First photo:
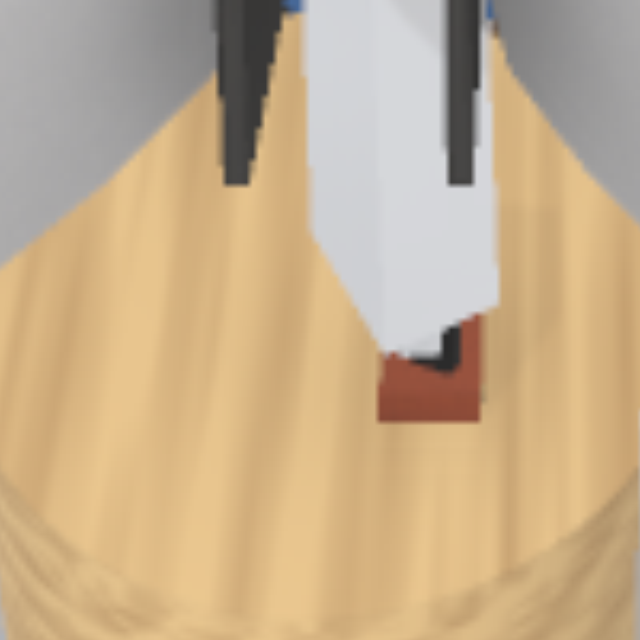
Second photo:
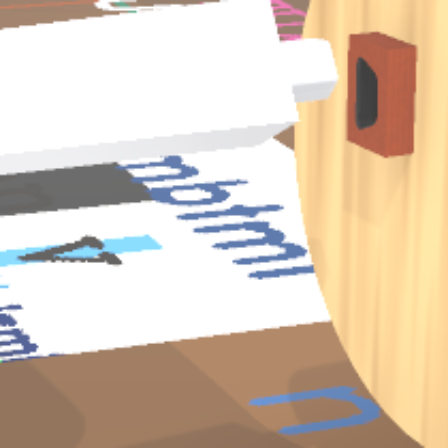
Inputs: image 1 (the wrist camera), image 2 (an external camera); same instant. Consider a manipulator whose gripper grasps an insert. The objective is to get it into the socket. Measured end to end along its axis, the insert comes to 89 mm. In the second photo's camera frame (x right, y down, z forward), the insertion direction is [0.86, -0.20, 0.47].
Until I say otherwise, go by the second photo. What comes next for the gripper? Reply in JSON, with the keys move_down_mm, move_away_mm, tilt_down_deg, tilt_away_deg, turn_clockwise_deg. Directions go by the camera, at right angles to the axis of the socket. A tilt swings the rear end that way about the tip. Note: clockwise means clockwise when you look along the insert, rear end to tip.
{"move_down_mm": 3.3, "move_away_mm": 2.7, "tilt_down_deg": 0, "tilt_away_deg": 1, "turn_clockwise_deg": 29}

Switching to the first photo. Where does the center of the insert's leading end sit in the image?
(406, 330)

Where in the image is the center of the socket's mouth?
(432, 332)

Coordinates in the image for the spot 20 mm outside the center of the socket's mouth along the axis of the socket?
(435, 148)

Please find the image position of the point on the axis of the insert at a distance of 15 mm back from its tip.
(401, 189)

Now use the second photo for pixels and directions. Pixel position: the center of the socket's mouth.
(366, 96)

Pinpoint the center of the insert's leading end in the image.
(327, 64)

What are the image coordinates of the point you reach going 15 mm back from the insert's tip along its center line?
(184, 81)

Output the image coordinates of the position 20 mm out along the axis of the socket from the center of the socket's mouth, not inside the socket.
(179, 118)

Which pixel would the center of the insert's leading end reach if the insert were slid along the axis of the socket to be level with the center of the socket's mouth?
(377, 58)

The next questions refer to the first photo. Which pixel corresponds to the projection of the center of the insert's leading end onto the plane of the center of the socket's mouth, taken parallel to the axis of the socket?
(406, 378)

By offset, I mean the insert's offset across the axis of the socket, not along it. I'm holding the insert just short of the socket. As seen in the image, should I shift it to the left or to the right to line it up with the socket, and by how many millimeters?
To the right, 1.9 mm

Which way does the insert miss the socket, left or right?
left

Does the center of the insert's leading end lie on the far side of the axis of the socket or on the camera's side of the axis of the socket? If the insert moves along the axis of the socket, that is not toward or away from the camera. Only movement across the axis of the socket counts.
camera's side

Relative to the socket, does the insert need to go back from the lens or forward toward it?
Back from the lens, 3.9 mm.
